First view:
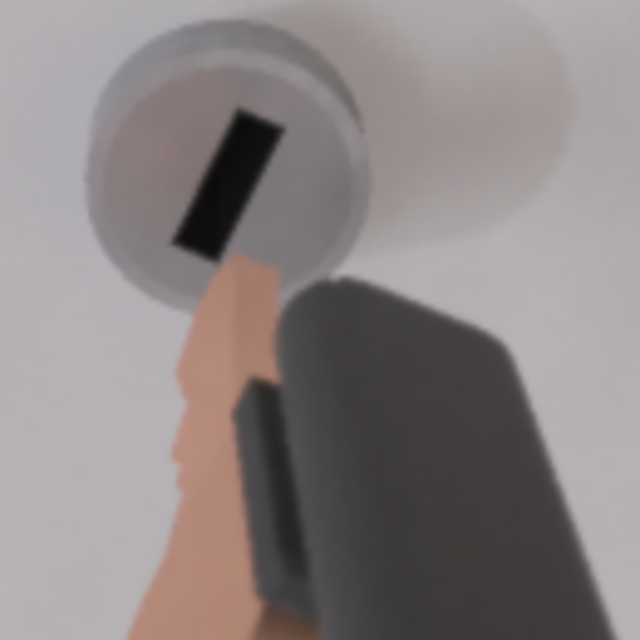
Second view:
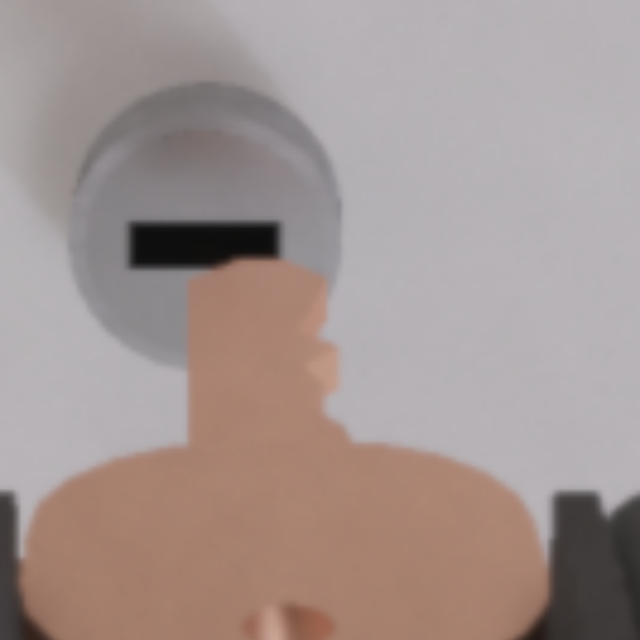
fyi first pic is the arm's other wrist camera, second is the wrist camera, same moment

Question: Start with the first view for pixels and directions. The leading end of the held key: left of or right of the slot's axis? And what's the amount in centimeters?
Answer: 0.05 cm left
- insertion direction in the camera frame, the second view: [0.00, -0.45, 0.89]
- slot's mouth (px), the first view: (227, 186)
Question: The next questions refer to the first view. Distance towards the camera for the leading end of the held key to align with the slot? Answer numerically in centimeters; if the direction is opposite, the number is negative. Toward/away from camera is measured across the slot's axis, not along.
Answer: +0.39
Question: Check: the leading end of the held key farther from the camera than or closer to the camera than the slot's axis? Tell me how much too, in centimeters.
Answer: 0.39 cm farther
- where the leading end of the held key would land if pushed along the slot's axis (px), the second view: (264, 225)
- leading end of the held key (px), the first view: (223, 306)
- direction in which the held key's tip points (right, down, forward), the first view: [0.06, -0.33, 0.94]
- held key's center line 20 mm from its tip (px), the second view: (272, 422)
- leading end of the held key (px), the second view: (262, 280)
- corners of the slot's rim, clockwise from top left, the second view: (127, 220), (282, 220), (282, 269), (128, 269)
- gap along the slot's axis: 0.93 cm
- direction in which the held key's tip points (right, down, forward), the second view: [-0.03, -0.46, 0.89]
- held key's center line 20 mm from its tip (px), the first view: (219, 470)
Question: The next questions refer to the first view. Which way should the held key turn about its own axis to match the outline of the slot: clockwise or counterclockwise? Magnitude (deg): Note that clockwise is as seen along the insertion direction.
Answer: 0.0°
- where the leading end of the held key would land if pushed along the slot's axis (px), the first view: (221, 247)
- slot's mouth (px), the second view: (205, 245)
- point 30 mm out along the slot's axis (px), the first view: (237, 394)
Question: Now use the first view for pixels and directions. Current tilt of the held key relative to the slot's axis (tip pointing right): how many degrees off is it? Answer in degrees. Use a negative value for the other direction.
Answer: +1.4
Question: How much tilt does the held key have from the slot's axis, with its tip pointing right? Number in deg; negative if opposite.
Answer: +1.4
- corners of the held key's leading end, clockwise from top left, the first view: (212, 277), (253, 295), (233, 334), (193, 317)
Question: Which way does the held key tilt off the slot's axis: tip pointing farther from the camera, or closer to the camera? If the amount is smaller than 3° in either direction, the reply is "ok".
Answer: ok
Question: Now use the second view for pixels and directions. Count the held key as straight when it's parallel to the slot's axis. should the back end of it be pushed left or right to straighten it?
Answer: left
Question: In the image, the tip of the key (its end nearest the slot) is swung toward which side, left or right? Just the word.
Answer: left
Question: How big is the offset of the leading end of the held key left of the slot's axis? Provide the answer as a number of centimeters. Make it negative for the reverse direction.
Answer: -0.36
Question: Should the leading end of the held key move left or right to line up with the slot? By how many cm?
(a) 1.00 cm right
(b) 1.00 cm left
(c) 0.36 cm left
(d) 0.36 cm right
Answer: c
